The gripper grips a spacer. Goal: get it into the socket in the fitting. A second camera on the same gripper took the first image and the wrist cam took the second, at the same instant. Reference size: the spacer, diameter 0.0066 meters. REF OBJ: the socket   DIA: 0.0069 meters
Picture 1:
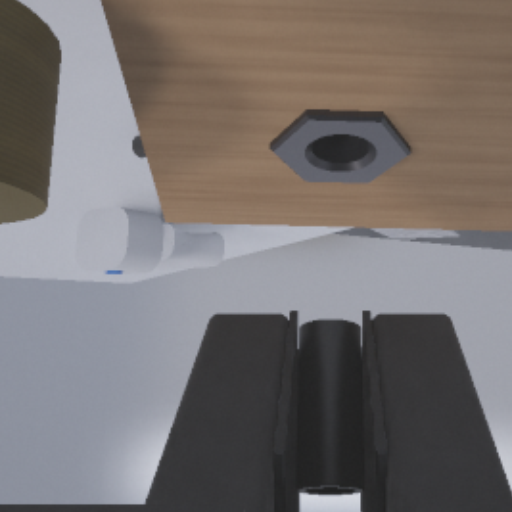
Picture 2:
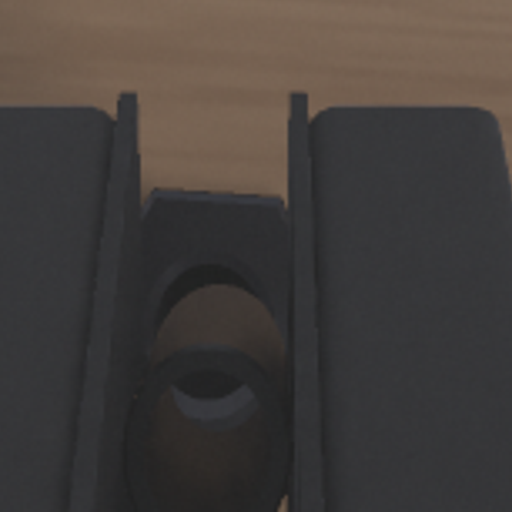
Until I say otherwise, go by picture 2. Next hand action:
Move the spacer 1.2 mm left and 1.6 mm down in the image. Then slide it straight in.
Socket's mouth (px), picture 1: (340, 153)
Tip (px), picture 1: (330, 329)
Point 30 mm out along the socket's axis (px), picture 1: (342, 413)
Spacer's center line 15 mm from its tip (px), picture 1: (330, 478)
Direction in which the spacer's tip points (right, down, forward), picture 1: [0.00, -0.87, 0.49]
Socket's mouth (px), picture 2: (208, 332)
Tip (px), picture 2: (218, 367)
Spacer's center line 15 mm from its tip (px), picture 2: (208, 442)
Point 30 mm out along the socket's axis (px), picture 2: (183, 457)
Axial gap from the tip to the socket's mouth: 20.9 mm
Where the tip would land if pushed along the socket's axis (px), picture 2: (228, 301)
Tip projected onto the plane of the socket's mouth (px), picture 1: (330, 160)
